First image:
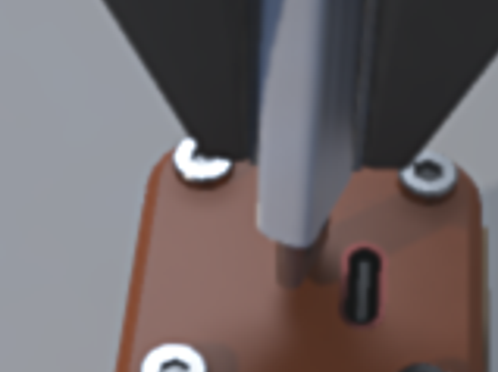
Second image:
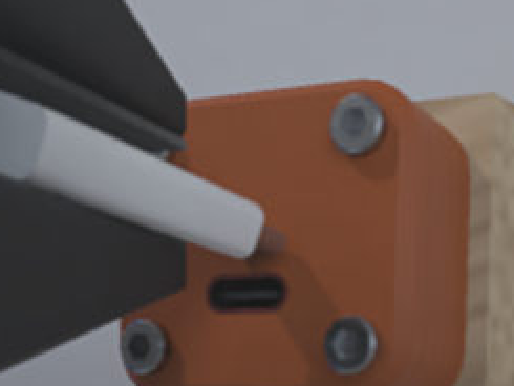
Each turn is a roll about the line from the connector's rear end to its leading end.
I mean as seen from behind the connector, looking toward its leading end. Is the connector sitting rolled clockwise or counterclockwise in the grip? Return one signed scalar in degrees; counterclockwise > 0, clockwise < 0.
-21
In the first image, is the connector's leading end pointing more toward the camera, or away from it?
away
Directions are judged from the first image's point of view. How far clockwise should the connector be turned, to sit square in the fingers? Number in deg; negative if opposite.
-21
